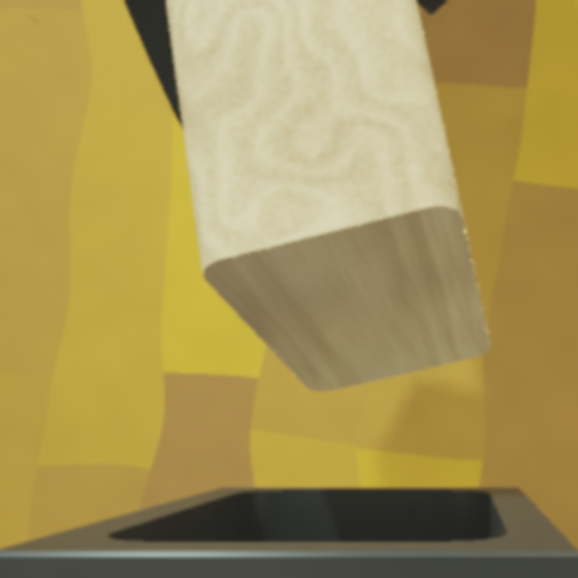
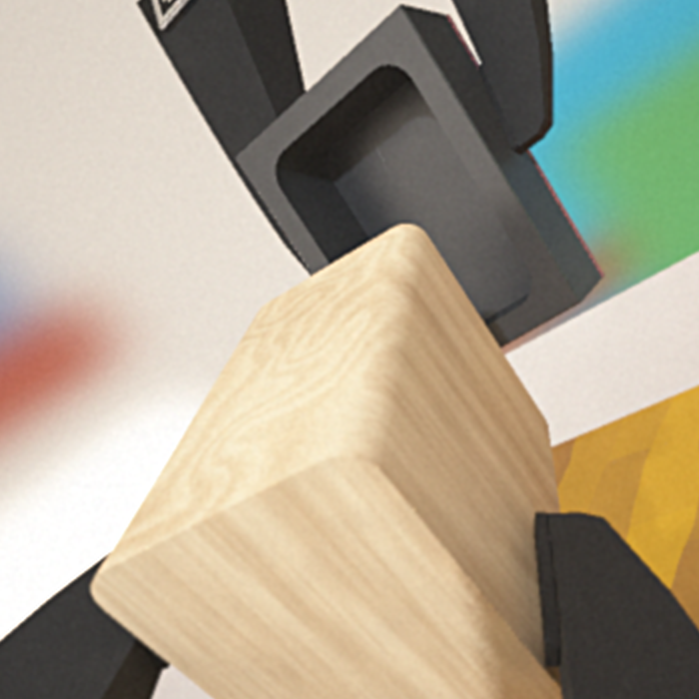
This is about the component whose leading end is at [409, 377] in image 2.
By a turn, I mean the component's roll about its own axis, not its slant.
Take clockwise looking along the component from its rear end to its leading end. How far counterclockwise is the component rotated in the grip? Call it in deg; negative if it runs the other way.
30
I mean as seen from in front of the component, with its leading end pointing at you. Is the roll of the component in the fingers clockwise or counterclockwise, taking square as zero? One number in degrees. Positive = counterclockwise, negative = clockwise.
-30
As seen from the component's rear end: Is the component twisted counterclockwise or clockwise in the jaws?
Counterclockwise
